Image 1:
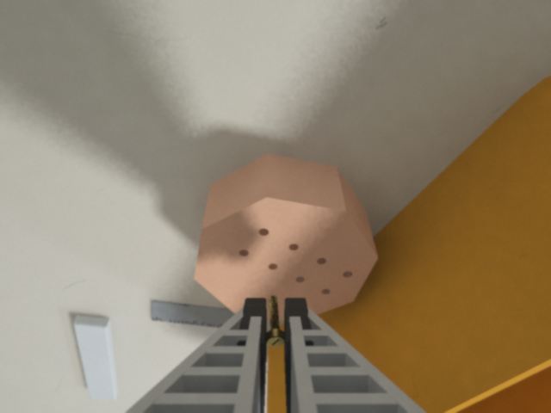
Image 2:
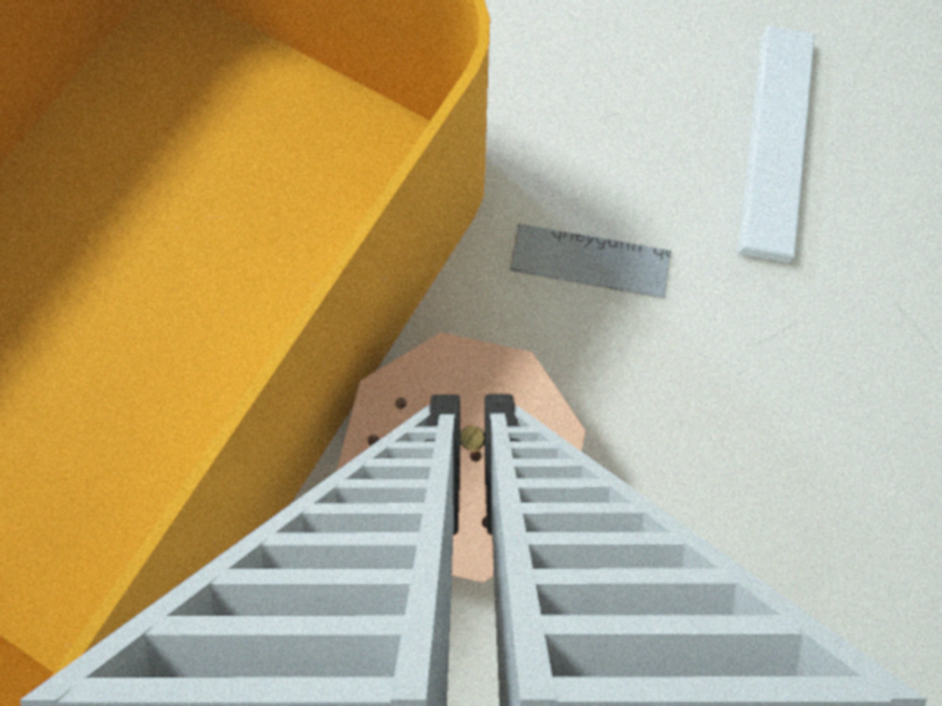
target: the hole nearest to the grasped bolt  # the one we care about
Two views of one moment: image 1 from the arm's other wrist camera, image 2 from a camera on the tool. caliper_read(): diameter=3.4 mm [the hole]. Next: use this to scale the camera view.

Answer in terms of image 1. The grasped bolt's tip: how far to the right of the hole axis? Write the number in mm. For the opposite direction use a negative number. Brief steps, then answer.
Tip at (273,297), hole at (272,266)
Gap along the axis ≈ 13.1 mm
Pushed straight in, it lands at (273,267)
Its miss has a component of 0.3 px right
Scale that way ≈ 2.8 px/mm
Offset = 0.3 / 2.8 = 0.1 mm
=> 0.1

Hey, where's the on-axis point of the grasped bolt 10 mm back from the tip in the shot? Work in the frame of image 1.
(274,323)

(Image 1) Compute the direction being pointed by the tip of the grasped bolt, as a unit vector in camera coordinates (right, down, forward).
[-0.05, -0.64, 0.76]

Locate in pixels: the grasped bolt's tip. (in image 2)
(475,447)

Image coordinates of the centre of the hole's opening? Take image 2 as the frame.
(475,455)

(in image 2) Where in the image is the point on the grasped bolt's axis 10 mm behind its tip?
(473,441)

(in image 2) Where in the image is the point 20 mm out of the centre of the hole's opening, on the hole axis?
(476,445)

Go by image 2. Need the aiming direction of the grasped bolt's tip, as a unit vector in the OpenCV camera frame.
[0.06, 0.25, 0.97]

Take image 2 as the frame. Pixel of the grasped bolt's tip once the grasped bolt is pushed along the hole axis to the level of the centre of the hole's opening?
(475,453)

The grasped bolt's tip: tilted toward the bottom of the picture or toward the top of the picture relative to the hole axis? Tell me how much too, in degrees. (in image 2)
0 degrees

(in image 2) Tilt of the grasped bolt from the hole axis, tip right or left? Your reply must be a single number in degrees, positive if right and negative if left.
3

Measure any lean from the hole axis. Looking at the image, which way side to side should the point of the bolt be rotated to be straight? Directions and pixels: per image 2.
Left
